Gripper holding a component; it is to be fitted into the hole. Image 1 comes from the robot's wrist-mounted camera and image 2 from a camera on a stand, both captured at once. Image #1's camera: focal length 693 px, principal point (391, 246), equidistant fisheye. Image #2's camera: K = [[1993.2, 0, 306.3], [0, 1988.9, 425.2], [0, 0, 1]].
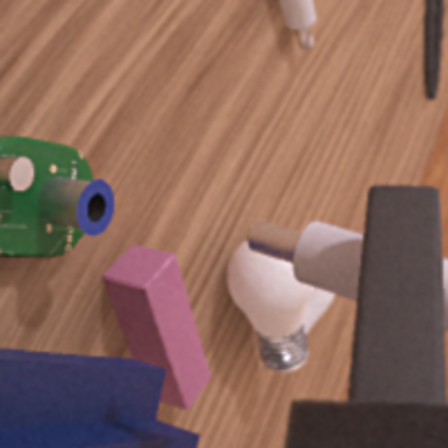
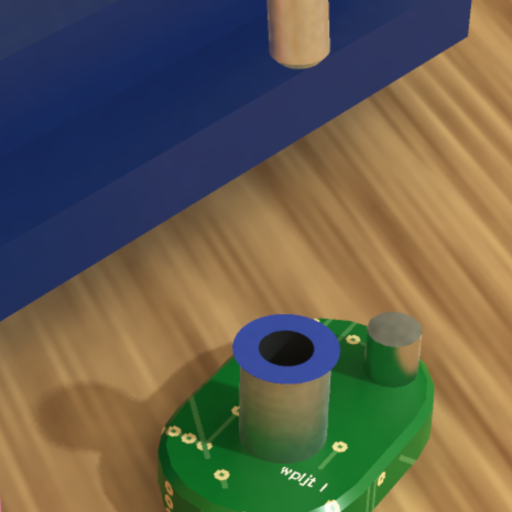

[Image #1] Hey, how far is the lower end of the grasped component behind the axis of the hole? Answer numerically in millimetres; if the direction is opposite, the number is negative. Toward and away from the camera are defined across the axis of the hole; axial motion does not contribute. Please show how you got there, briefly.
Image #1: tip at (252, 234), hole at (96, 207)
Image #2: tip at (299, 59), hole at (286, 348)
Let g be the gap along the axis, d the offset away from image #1's camera, and s the offset downward in image #1
s ≈ -0.4 mm
In image #1 it looks 26.9 mm out along the axis: 0.76 g + 0.66 d = 26.9
In image #2 it looks 26.4 mm out along the axis: 0.76 g - 0.54 d + 0.36 s = 26.4
Solving: g = 35.1 mm, d = 0.3 mm
Answer: +0.3

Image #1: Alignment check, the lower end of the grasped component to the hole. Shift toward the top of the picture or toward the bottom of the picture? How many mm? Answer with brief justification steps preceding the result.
Tip at (252, 234), hole at (96, 207)
Gap along the axis ≈ 35.3 mm
Pushed straight in, it lands at (98, 205)
Its miss has a component of 2.2 px toward the top of the picture
Scale that way ≈ 5.16 px/mm
Offset = 2.2 / 5.16 = 0.4 mm
Answer: Down, 0.4 mm

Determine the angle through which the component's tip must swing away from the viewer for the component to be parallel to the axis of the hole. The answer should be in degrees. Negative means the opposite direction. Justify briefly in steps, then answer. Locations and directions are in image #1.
If it were straight, the component would be seen about 62° from end-on
It's seen about 61° from end-on
Its back end leans 62 - 61 = 1° toward the viewer, so its tip points away from the viewer
Answer: -1

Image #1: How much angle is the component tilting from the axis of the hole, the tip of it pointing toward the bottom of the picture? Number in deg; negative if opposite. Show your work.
Tip at (252, 234)
30 mm back along its center line: (416, 285)
If it were straight, that would be at (422, 264)
The difference has a component of 21.4 px toward the bottom of the picture
At about 6.44 px/mm, that's 21.4 / 6.44 = 3.3 mm
Its back end leans asin(3.3 / 30) = 6° that way, so its tip points toward the top of the picture
Answer: -6
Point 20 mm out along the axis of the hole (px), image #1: (178, 223)
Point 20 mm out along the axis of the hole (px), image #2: (293, 191)
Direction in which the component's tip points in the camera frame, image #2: [0.04, 0.79, 0.61]
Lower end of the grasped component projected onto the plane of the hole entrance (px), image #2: (287, 352)

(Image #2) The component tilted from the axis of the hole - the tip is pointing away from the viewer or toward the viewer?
Toward

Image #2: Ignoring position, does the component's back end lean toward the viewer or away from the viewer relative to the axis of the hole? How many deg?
Away, 5 degrees
